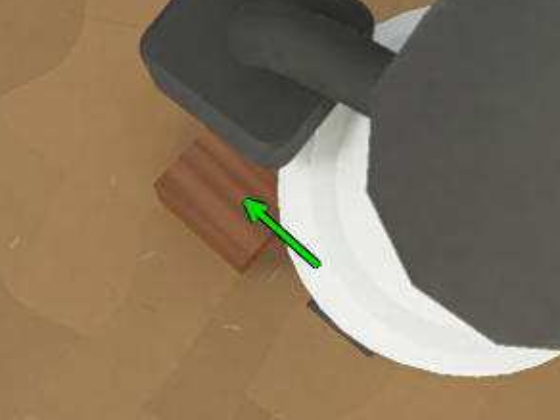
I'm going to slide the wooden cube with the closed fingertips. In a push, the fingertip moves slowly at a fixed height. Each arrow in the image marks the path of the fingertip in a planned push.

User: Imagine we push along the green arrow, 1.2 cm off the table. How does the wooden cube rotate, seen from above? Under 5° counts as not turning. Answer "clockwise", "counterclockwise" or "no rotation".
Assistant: no rotation
